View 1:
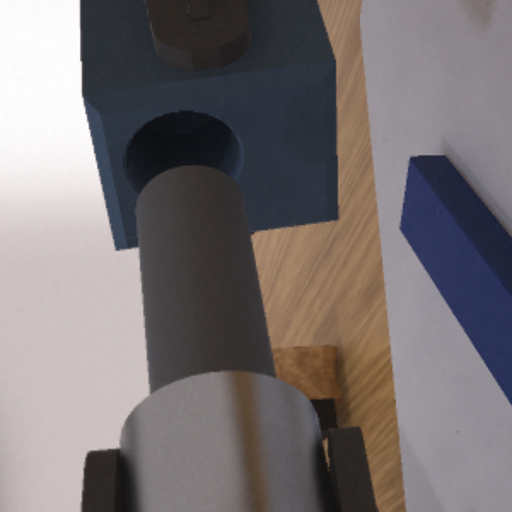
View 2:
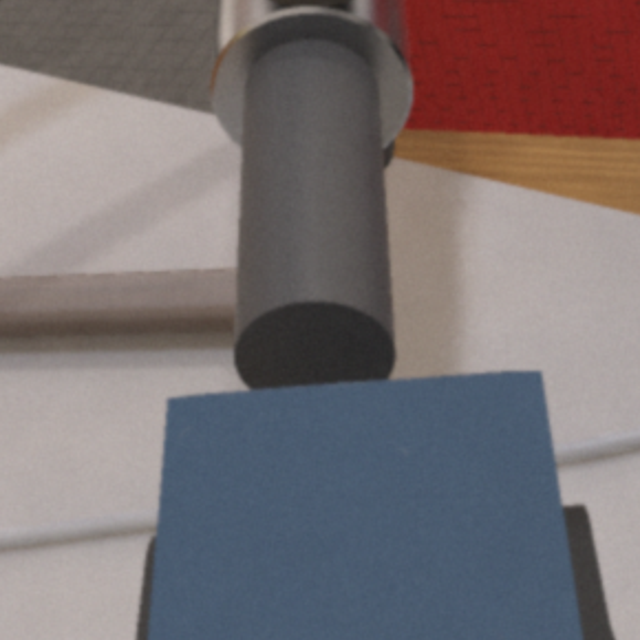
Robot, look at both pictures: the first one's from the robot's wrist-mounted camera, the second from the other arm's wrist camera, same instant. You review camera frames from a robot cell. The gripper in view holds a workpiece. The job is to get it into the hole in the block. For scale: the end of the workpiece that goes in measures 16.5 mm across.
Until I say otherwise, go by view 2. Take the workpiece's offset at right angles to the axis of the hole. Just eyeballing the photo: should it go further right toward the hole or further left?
It should go further right.
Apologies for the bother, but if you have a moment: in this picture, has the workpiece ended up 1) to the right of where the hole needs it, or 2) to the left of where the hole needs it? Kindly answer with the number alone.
2
